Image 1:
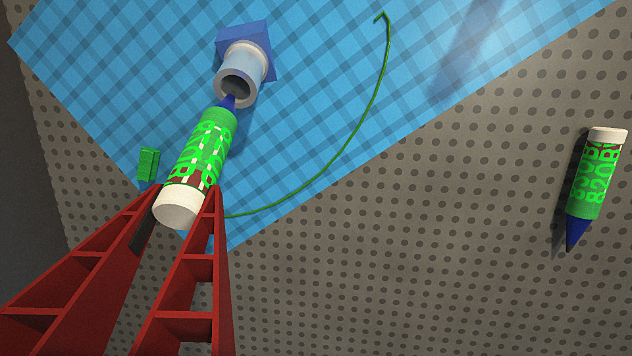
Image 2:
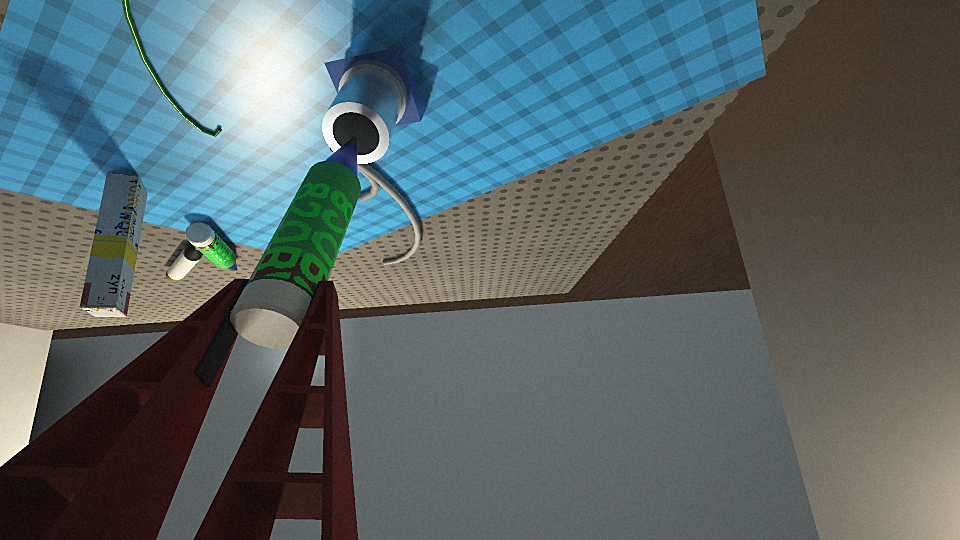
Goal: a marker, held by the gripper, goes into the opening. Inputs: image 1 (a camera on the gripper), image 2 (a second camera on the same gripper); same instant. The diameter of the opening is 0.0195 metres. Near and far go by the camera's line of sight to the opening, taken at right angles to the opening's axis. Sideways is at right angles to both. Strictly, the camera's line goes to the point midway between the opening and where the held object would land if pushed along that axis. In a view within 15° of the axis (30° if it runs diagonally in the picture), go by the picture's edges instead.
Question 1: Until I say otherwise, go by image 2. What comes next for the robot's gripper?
It's lined up and straight, so guide it straight in.
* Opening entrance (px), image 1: (235, 89)
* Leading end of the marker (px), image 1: (233, 91)
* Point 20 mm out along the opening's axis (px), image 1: (227, 106)
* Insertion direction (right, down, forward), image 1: [0.02, -0.71, 0.71]
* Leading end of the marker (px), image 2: (354, 138)
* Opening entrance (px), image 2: (356, 134)
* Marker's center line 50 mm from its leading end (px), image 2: (321, 212)
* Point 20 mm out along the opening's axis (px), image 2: (344, 159)
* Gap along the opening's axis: 3.0 mm
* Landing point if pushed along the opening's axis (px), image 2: (356, 134)
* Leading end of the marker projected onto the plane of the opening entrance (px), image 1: (234, 89)
